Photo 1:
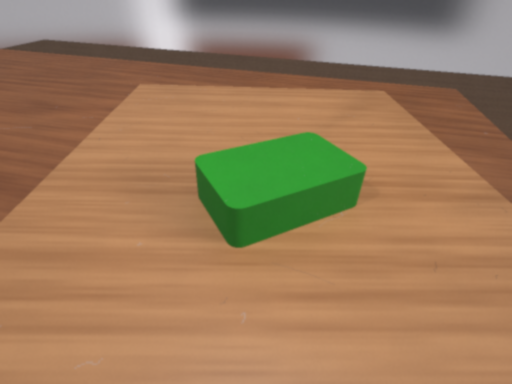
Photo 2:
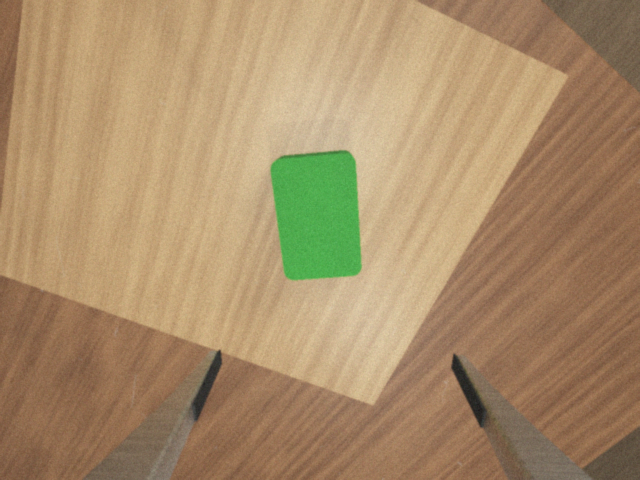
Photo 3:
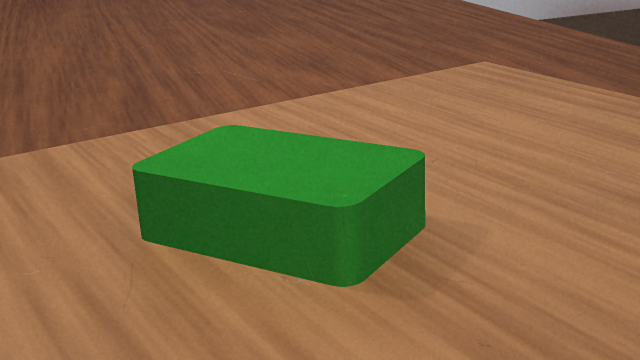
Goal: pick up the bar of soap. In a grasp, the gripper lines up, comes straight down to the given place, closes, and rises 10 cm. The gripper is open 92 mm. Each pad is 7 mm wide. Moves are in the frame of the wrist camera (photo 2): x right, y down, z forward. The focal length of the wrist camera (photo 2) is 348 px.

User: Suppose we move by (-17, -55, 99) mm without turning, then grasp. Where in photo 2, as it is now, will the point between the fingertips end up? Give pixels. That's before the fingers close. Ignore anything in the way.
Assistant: (304, 228)

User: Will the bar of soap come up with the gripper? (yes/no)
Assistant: yes
